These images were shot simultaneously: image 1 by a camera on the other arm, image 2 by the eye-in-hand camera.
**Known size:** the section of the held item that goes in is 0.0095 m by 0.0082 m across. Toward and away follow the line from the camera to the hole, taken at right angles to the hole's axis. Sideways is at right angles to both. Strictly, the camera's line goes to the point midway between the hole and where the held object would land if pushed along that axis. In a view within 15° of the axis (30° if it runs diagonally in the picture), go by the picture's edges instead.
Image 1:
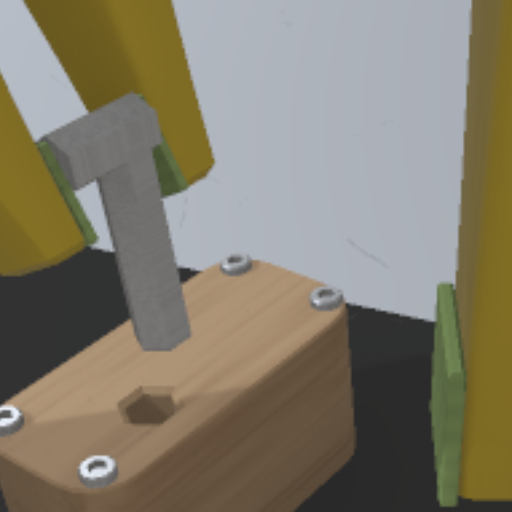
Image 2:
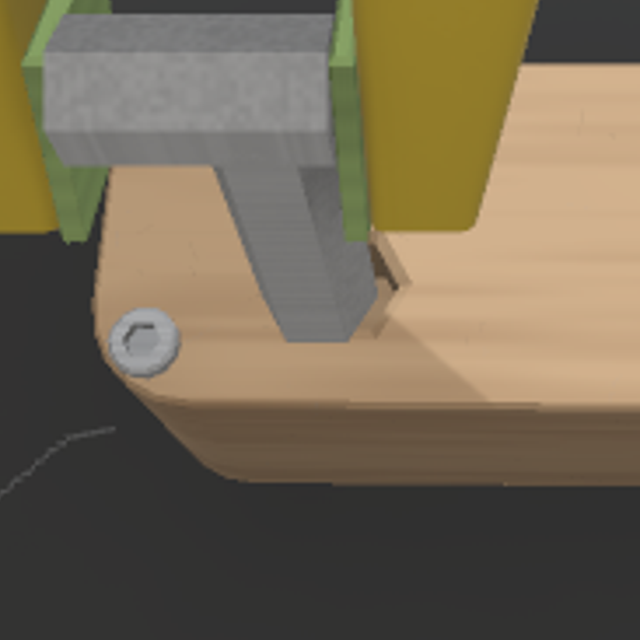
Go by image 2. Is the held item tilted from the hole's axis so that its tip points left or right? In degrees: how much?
3° left
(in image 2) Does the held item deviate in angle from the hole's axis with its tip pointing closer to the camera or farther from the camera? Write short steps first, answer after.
If it were straight, the held item would be seen about 19° from end-on
It's seen about 23° from end-on
Its tail end leans 23 - 19 = 4° farther from the camera, so its tip points closer to the camera
Answer: Closer
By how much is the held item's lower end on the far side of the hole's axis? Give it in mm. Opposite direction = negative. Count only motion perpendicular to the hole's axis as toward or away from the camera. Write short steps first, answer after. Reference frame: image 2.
Image 2: tip at [320, 298], hole at [345, 283]
Image 1: tip at [164, 338], hole at [150, 404]
Let g be the gap along the axis, d the offset away from image 2's camera, and s the offset to the right in image 2
s ≈ -2.4 mm
In image 2 it looks -0.4 mm out along the axis: 0.33 g + 0.94 d + 0.02 s = -0.4
In image 1 it looks 10.0 mm out along the axis: 0.8 g + 0.28 d + 0.54 s = 10.0
Solving: g = 16.2 mm, d = -6.1 mm
Answer: -6.1
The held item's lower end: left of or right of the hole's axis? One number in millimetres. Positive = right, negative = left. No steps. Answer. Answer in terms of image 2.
-2.4
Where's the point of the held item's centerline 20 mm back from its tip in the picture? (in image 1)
[138, 227]
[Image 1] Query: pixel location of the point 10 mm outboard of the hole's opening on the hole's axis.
[140, 358]
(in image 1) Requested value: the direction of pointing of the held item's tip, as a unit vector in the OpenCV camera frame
[0.11, 0.81, 0.57]
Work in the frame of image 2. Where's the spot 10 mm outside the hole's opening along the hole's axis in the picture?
[332, 247]
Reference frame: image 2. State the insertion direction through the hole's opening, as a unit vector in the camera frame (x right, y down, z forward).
[0.02, 0.41, 0.91]
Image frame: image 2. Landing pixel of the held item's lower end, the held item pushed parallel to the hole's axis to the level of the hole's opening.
[344, 352]
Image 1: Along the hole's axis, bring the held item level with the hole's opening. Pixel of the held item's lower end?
[178, 417]
